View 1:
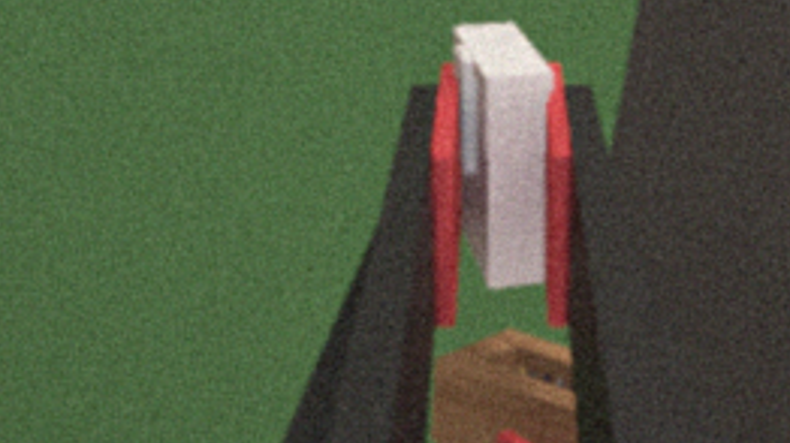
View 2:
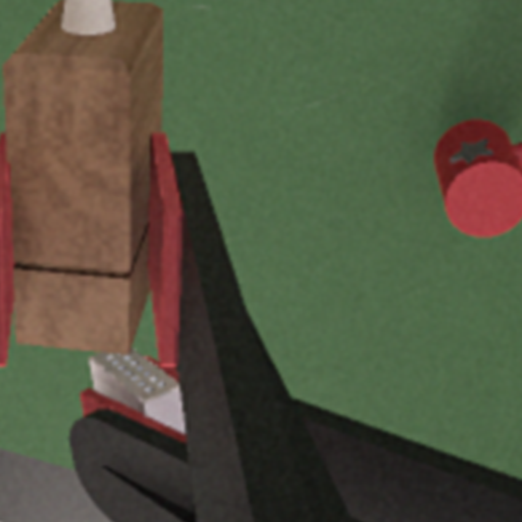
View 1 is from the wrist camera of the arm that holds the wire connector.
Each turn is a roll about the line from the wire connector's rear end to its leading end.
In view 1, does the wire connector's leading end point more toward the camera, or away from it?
Away
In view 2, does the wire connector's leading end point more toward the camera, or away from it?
Toward
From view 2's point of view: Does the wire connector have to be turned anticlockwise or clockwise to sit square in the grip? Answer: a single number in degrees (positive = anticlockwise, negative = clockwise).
12
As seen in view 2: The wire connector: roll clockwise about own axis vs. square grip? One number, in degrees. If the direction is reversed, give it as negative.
12
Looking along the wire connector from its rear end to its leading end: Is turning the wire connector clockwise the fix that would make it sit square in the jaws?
Yes
